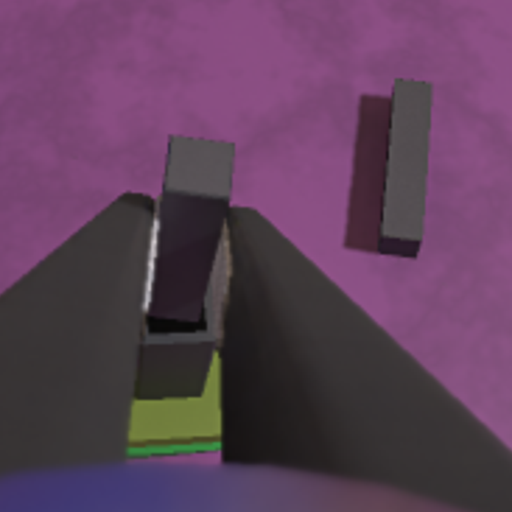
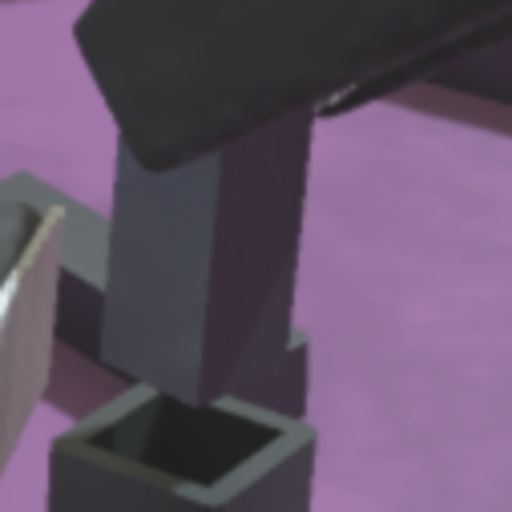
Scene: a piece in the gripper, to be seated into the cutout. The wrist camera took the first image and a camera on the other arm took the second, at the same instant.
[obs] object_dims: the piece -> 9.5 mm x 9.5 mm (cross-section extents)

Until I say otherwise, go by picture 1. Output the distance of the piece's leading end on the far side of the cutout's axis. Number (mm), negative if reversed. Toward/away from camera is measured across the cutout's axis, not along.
-0.7
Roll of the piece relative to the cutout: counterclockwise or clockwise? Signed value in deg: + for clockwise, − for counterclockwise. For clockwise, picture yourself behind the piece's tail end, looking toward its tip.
10
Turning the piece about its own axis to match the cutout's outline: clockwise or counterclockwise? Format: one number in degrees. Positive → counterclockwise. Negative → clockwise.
10
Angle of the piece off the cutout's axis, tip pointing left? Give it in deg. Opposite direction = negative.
1
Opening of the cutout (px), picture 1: [175, 306]
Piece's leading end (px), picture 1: [174, 295]
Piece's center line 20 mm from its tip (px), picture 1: [184, 245]
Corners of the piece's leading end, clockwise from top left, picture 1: [150, 268], [202, 275], [198, 323], [145, 316]
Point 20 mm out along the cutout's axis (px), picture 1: [183, 257]
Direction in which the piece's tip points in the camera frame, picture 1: [-0.11, 0.49, 0.87]
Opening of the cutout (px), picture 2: [185, 437]
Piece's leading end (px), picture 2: [193, 368]
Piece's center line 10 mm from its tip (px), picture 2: [205, 243]
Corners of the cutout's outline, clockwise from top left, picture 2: [82, 442], [165, 388], [287, 431], [208, 488]
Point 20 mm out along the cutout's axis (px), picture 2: [204, 188]
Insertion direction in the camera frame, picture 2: [-0.12, 0.90, 0.42]
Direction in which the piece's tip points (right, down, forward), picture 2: [-0.14, 0.90, 0.41]
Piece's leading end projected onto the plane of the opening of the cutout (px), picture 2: [187, 443]
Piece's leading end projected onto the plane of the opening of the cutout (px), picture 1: [172, 309]
